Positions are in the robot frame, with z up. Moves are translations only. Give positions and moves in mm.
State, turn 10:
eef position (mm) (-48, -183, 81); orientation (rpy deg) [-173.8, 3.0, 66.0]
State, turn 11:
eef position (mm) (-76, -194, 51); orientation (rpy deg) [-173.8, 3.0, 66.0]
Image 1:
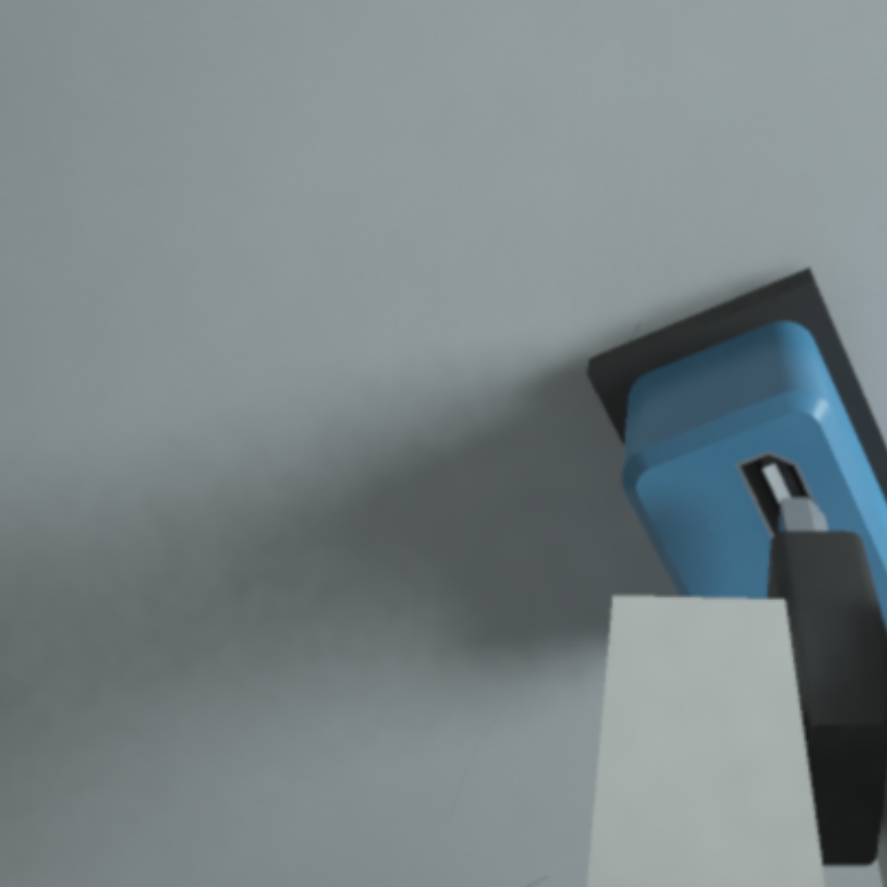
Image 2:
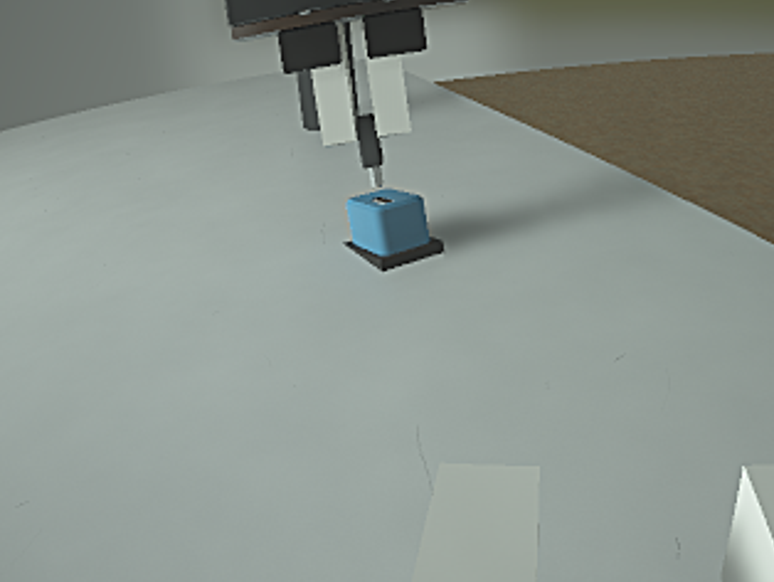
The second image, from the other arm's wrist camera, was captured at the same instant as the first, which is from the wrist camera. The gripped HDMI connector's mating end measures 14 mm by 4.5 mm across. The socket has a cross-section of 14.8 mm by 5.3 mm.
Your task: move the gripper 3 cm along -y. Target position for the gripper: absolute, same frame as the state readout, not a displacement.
(-76, -224, 51)
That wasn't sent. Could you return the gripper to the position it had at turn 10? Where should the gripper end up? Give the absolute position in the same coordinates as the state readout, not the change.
(-48, -183, 81)
